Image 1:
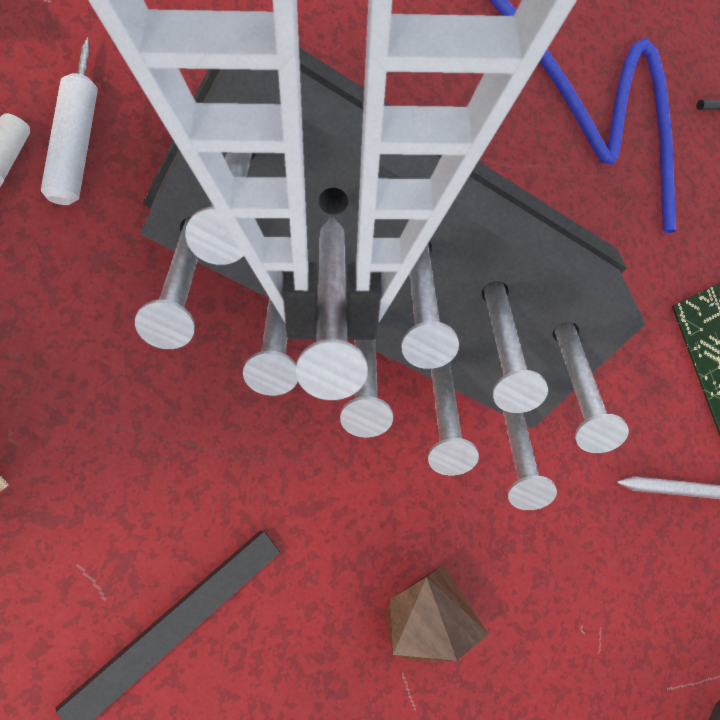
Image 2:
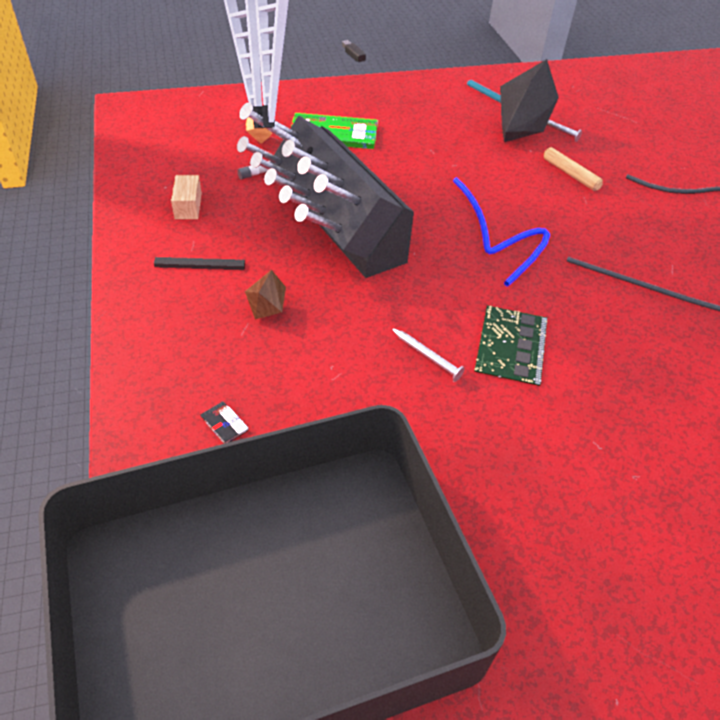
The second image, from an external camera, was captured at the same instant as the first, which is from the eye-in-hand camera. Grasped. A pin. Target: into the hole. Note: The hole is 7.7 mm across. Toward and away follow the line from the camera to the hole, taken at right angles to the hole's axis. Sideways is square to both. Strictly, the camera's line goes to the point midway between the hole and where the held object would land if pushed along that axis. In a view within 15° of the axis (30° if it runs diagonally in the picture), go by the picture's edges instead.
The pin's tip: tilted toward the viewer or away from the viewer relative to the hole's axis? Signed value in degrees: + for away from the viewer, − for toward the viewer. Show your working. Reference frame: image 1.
If it were straight, the pin would be seen about 29° from end-on
It's seen about 25° from end-on
Its back end leans 29 - 25 = 4° toward the viewer, so its tip points away from the viewer
=> +4
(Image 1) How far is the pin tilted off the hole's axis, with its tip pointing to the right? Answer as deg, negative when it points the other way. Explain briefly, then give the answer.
Tip at (332, 217)
50 mm back along its center line: (331, 327)
If it were straight, that would be at (327, 342)
The difference has a component of 4.0 px to the right
At about 5.07 px/mm, that's 4.0 / 5.07 = 0.8 mm
Its back end leans asin(0.8 / 50) = 1° that way, so its tip points to the left
=> -1
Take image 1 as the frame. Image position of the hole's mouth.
(333, 201)
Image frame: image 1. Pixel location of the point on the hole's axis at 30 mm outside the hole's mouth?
(331, 264)
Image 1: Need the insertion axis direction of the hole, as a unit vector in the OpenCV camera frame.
[-0.01, -0.64, 0.77]
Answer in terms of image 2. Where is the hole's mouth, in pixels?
(309, 150)
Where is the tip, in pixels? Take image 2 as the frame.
(302, 147)
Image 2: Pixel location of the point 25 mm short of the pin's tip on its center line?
(281, 134)
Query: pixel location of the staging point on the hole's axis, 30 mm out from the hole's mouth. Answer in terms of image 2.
(284, 137)
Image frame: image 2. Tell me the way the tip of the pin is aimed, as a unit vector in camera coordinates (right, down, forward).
[0.62, 0.20, 0.76]
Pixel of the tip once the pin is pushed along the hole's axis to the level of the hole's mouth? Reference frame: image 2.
(309, 150)
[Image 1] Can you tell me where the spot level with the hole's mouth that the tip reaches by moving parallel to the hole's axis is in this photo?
(332, 201)
